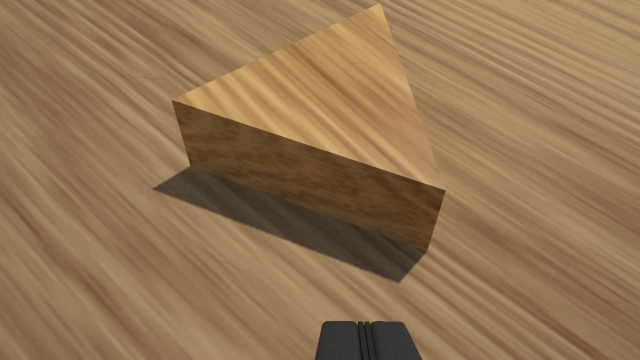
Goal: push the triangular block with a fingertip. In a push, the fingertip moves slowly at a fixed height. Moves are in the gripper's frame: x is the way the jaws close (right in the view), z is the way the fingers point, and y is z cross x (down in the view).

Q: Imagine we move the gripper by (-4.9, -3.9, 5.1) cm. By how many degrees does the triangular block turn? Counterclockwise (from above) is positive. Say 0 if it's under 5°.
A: -15

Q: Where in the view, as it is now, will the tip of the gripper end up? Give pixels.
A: (191, 144)
